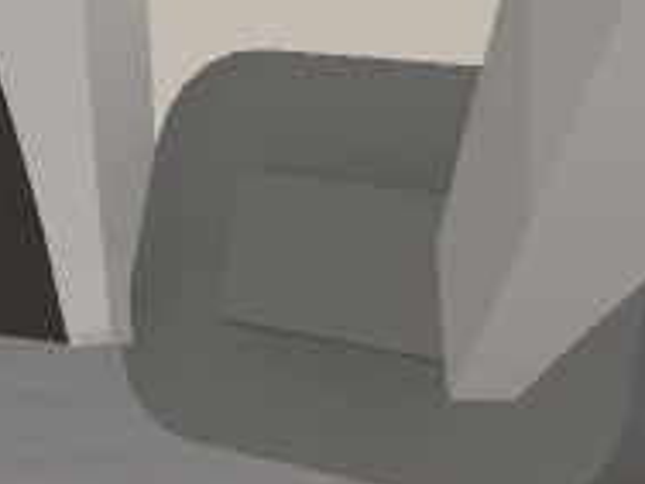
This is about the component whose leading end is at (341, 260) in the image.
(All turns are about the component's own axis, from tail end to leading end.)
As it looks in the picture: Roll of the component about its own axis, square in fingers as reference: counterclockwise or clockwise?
Clockwise
